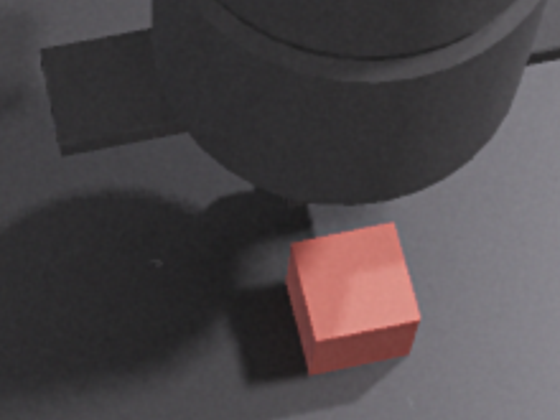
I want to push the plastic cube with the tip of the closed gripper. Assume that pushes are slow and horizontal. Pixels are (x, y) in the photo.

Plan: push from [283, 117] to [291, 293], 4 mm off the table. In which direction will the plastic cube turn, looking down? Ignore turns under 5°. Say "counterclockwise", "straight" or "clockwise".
counterclockwise
